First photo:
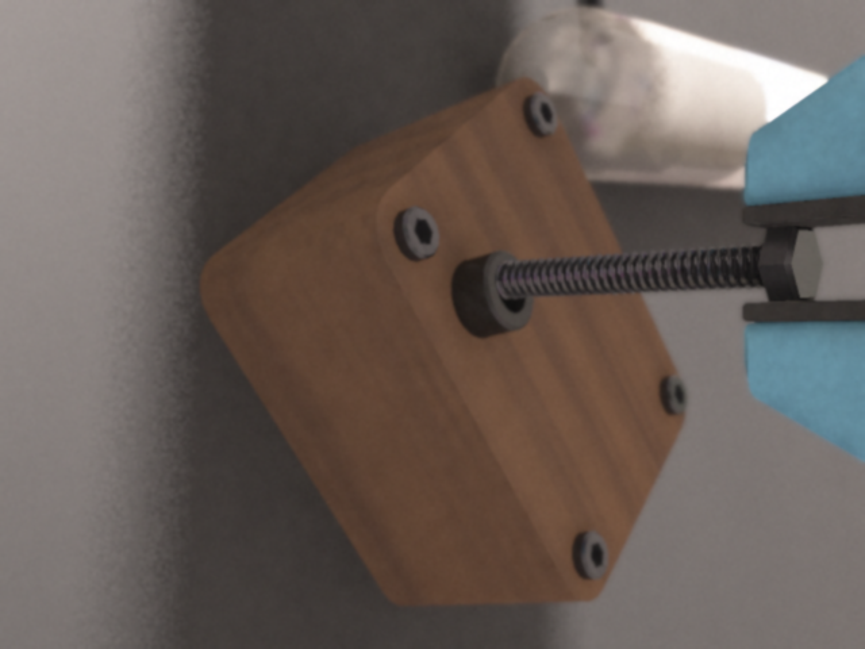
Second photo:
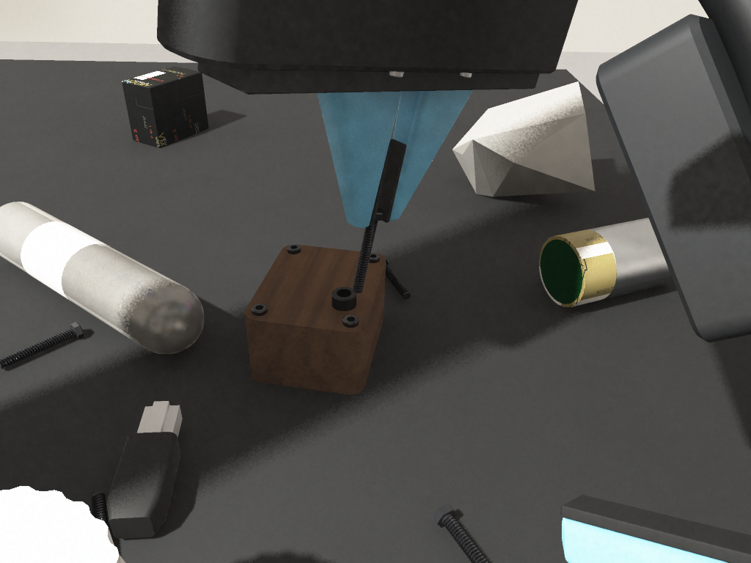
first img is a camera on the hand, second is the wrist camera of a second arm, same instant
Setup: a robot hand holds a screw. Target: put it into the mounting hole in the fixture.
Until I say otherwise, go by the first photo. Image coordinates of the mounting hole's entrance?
[511, 289]
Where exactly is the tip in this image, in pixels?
[505, 279]
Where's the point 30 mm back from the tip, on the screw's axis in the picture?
[783, 265]
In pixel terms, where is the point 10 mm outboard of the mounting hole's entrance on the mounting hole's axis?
[588, 269]
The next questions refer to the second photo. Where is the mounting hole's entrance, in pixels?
[344, 293]
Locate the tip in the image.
[357, 291]
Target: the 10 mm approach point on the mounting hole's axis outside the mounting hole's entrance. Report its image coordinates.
[343, 270]
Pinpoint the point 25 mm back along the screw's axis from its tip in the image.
[370, 228]
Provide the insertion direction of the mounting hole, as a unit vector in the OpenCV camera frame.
[-0.02, 0.84, 0.55]
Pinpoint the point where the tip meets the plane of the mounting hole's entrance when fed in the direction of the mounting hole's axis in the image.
[357, 300]
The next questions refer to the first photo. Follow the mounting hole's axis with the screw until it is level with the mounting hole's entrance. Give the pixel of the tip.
[475, 287]
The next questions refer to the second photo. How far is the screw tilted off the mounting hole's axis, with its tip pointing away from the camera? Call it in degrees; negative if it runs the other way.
-5
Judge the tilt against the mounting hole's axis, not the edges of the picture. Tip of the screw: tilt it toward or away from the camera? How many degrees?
Away, 5°
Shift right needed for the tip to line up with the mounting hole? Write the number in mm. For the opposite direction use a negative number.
-5
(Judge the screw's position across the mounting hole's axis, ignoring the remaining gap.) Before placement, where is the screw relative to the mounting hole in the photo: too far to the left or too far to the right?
It's too far to the right.
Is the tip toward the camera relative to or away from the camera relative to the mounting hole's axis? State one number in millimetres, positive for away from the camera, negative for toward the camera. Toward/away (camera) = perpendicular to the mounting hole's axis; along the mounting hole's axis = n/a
-5
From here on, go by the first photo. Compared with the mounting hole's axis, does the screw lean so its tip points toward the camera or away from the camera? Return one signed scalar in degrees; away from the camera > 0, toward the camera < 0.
6
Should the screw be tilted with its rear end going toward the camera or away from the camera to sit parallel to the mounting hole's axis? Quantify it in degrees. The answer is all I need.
away, 6°
